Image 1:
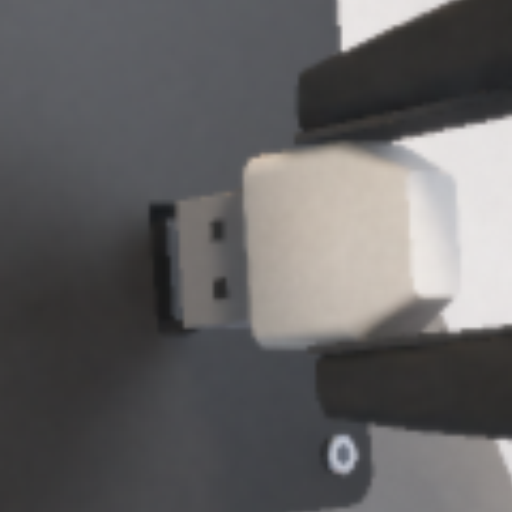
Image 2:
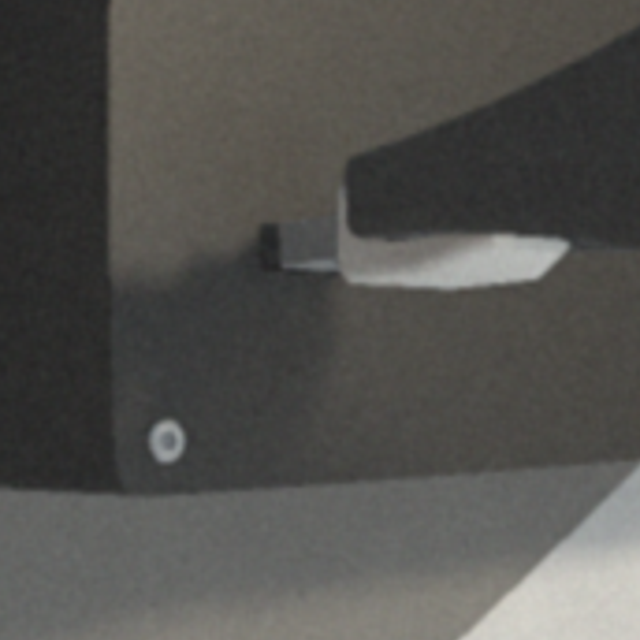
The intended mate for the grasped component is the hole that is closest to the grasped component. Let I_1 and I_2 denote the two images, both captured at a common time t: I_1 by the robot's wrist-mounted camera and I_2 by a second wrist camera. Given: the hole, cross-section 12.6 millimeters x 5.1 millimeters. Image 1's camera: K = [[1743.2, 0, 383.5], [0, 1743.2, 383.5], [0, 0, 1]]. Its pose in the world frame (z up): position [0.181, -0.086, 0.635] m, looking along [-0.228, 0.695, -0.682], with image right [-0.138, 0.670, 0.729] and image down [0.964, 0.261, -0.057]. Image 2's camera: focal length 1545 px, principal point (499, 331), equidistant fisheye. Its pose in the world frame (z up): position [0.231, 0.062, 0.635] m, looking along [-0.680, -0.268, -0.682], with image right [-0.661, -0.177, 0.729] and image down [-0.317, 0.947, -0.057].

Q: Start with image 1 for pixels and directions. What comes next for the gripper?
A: It's lined up and straight, so guide it straight in.
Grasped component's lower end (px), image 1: (196, 265)
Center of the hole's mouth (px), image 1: (174, 268)
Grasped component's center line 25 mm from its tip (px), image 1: (391, 239)
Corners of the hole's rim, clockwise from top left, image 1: (148, 201), (189, 203), (199, 333), (158, 334)
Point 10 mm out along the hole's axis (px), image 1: (244, 257)
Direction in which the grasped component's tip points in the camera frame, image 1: [-0.73, 0.04, 0.68]
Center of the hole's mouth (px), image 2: (305, 249)
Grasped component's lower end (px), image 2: (323, 248)
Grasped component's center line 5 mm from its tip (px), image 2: (353, 244)
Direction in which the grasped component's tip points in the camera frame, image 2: [-0.72, 0.06, 0.69]
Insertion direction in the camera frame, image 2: [-0.73, 0.06, 0.68]
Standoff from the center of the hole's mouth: 3.0 mm
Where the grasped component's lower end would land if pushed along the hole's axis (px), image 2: (305, 251)
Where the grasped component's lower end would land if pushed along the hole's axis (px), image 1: (175, 268)

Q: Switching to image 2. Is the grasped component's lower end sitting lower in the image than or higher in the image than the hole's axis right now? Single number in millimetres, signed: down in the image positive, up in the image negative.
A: +0.2
